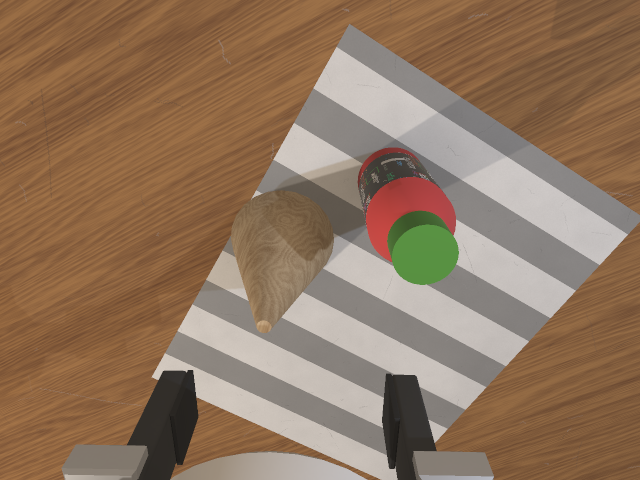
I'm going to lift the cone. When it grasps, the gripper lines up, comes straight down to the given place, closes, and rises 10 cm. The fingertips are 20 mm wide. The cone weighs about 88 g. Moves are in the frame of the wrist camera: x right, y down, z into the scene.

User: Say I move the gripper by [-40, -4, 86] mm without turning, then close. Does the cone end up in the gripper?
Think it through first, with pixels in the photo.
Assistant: Open fingertips: [163, 331] and [284, 333]
Their height above the table: 88 mm
Way in: clear.
The fingers overlap it by 11 mm from their tips.
They only catch its edge, so the first finger pushes it aside.
Answer: No
